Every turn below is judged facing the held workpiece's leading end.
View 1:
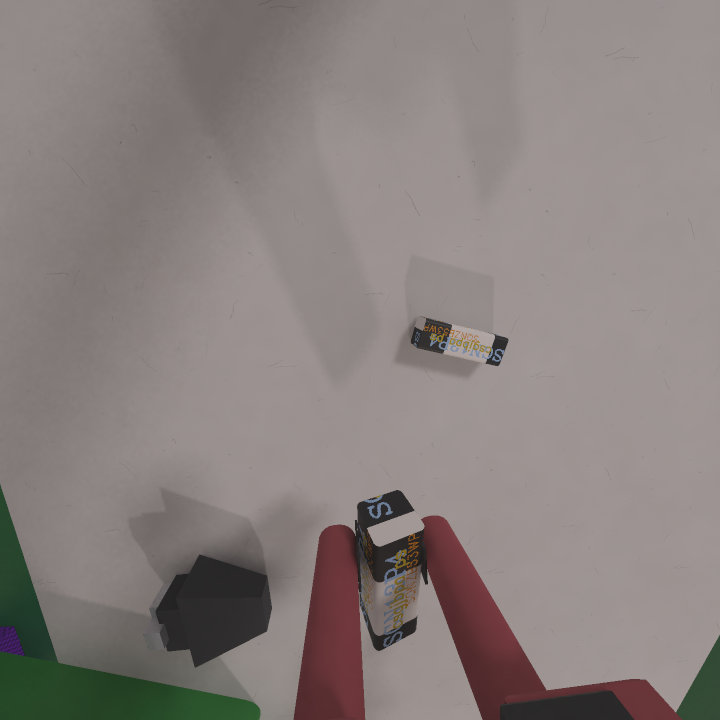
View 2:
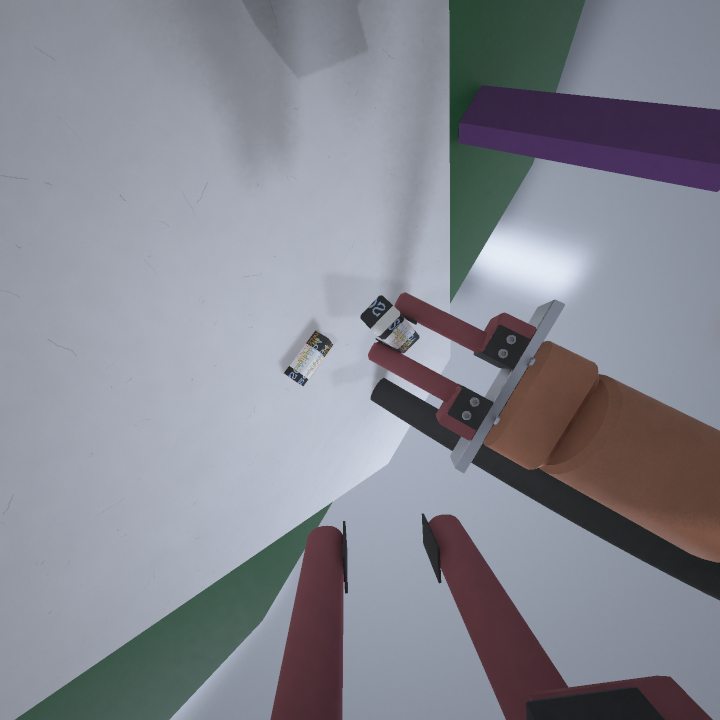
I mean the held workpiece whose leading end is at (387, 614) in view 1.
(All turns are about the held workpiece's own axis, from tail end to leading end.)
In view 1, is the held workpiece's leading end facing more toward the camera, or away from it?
Away
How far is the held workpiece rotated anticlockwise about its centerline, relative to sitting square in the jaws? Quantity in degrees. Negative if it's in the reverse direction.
-17
